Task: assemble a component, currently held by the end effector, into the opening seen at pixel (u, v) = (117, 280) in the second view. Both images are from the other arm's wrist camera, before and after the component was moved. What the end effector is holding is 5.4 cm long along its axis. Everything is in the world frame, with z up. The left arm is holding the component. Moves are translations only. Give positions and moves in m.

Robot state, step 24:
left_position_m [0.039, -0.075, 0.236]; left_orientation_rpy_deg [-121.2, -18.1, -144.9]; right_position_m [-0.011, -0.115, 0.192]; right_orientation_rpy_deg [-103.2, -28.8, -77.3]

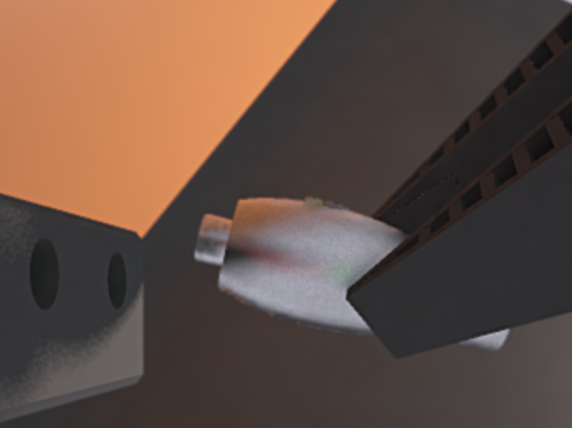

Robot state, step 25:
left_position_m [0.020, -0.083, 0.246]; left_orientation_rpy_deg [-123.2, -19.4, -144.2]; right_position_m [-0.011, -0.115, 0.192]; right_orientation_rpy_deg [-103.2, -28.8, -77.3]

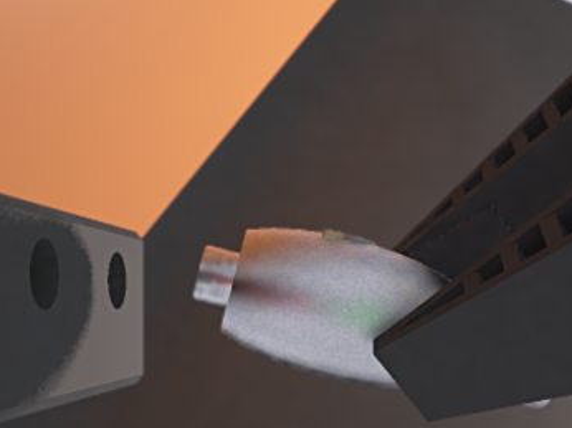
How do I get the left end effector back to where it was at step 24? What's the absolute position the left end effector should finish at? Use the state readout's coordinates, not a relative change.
[0.039, -0.075, 0.236]

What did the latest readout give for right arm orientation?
[-103.2, -28.8, -77.3]

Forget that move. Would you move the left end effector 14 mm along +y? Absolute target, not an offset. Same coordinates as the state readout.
[0.020, -0.069, 0.246]
